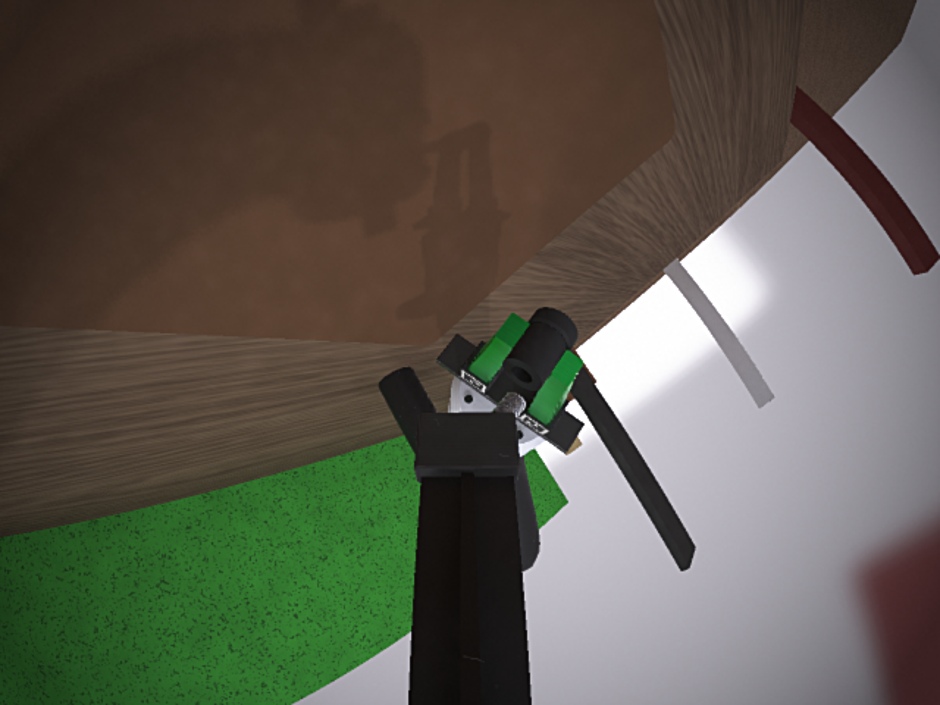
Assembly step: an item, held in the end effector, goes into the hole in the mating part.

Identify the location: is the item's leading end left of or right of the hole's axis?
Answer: right
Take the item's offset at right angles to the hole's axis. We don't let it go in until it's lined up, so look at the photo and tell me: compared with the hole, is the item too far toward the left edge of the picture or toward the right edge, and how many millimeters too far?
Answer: Toward the right edge, 4 mm
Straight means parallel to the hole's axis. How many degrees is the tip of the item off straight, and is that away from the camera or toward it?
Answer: 9°, away from the camera
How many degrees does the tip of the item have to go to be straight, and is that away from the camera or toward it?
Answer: 9°, toward the camera
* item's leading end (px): [516, 400]
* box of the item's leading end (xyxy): [507, 391, 526, 409]
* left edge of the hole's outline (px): [512, 368]
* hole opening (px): [521, 374]
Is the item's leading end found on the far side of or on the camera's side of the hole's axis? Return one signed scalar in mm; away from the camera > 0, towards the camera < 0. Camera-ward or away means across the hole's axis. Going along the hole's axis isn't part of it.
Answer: -1
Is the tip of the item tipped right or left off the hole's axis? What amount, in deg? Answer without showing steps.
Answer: 5° right
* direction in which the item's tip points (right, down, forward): [0.61, -0.56, 0.56]
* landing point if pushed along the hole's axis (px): [531, 379]
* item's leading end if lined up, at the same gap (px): [507, 395]
